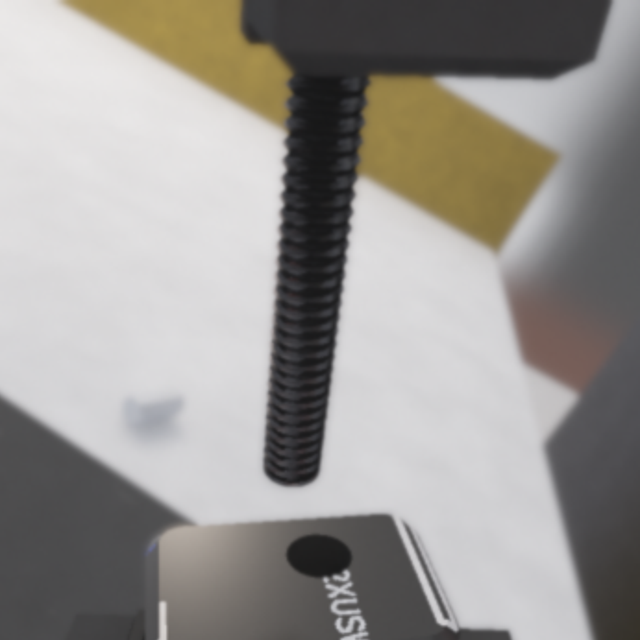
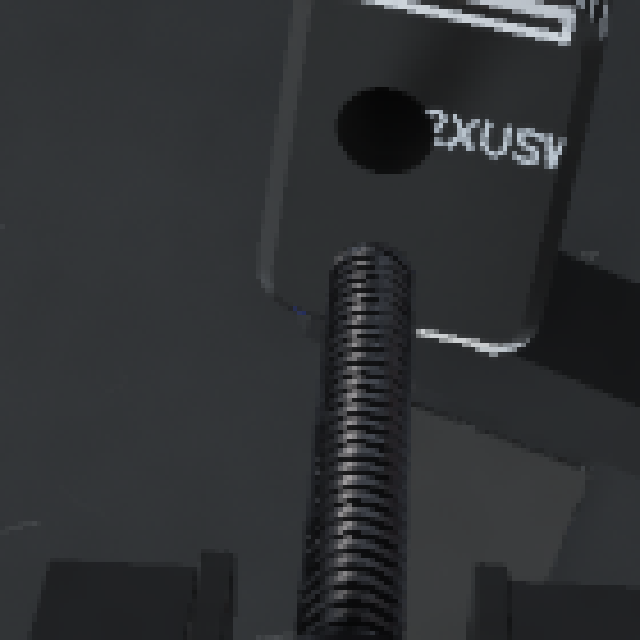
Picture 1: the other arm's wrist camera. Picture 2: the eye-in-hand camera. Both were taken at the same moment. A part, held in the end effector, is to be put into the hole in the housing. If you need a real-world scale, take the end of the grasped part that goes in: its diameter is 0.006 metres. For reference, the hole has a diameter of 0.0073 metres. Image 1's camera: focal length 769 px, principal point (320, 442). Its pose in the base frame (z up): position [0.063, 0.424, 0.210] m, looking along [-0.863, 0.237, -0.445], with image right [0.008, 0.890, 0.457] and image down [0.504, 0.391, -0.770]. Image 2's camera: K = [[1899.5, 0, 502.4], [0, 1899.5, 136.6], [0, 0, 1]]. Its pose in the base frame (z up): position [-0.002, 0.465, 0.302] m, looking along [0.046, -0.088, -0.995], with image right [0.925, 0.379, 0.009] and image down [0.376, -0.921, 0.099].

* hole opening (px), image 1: (319, 555)
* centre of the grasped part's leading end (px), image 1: (291, 469)
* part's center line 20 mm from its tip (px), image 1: (308, 288)
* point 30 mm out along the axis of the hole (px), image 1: (339, 300)
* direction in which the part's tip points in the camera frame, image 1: [-0.09, 0.76, 0.64]
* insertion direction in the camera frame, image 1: [-0.06, 0.84, 0.54]
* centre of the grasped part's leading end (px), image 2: (372, 275)
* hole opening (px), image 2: (385, 131)
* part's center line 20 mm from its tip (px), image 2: (360, 462)
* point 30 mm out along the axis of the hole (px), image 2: (306, 369)
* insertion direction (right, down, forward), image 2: [0.10, -0.48, 0.87]
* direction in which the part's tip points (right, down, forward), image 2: [-0.03, -0.49, 0.87]
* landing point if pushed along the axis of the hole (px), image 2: (400, 181)
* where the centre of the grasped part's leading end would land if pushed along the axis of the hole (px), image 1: (286, 568)

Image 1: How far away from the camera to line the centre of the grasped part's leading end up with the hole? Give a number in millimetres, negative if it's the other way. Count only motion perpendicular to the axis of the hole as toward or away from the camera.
2.5

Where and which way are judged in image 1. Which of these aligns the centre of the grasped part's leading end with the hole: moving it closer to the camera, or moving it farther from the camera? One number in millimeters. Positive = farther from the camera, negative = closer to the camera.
2.5

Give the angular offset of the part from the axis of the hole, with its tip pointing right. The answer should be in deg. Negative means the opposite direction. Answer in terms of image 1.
-2

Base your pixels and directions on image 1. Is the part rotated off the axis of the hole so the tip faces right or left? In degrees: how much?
2° left

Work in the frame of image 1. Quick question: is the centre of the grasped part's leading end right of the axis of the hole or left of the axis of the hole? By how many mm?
3.4 mm left

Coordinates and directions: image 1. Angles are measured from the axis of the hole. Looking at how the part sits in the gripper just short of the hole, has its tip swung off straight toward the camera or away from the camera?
Its tip has swung 7° away from the camera.

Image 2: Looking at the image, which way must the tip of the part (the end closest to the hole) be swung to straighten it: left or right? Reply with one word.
right

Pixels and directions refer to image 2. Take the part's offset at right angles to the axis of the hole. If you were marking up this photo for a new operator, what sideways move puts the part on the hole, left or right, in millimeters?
Left, 2.2 mm

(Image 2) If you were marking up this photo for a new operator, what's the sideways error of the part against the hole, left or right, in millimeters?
Right, 2.2 mm
